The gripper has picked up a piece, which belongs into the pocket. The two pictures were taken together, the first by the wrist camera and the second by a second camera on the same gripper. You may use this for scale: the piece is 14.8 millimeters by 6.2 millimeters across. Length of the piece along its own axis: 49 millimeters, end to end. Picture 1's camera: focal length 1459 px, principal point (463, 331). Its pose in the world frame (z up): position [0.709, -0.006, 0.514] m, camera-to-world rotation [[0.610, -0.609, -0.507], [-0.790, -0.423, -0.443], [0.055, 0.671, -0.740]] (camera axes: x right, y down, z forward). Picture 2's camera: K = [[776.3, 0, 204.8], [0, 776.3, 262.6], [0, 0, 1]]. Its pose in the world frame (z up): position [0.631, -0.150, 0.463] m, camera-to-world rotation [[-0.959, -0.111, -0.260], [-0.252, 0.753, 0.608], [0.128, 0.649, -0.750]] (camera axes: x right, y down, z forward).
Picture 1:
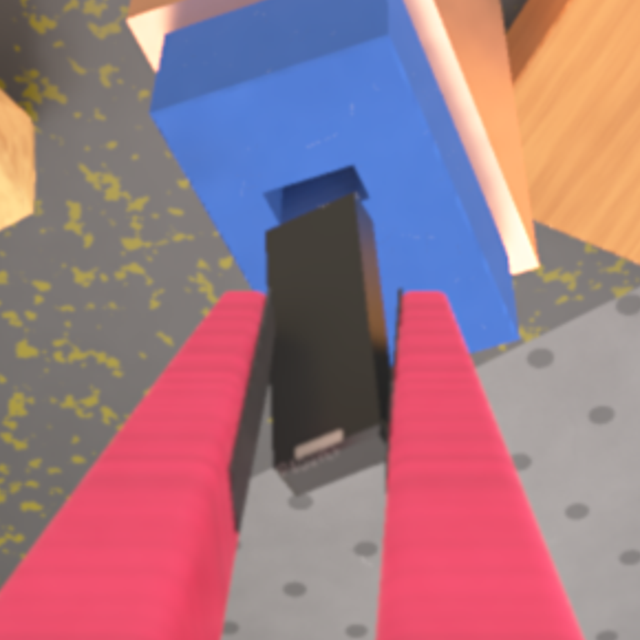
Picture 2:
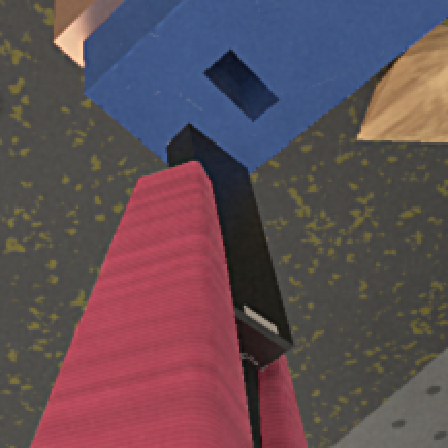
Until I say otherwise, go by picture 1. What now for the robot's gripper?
Tilt the piece's tail end 3.7 degrees left, pivoting on its tip. Roll it 5.1 degrees clockwise, as seen from its tail end. Move the piece 0.5 mm left and 10.2 mm to the far side. Then guide it straight in.

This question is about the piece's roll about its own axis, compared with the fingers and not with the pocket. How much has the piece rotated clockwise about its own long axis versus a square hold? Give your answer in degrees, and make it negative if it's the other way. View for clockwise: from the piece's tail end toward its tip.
-23.8

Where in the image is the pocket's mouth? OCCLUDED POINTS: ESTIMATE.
(316, 195)

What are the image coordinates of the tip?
(318, 222)

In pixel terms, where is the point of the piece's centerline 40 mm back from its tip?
(333, 412)

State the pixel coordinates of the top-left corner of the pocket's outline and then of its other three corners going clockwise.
(262, 193), (353, 164), (370, 198), (280, 226)

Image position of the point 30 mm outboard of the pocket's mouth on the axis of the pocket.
(312, 318)

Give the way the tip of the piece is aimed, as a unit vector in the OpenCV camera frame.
[-0.12, -0.66, 0.74]

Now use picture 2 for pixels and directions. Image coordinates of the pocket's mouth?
(242, 86)

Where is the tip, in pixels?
(206, 155)

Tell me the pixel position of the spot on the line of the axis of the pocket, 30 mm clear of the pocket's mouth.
(270, 169)

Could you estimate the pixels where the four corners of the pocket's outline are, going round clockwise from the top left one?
(202, 73), (230, 48), (279, 99), (252, 122)

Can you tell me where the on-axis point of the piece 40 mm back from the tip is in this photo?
(233, 293)

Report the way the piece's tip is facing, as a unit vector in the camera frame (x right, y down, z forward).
[-0.09, -0.61, 0.79]

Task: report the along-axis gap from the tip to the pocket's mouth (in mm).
20.2 mm

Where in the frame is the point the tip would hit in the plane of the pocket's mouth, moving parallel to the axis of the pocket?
(194, 101)

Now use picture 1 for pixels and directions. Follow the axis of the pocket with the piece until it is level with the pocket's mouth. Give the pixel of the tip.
(321, 144)
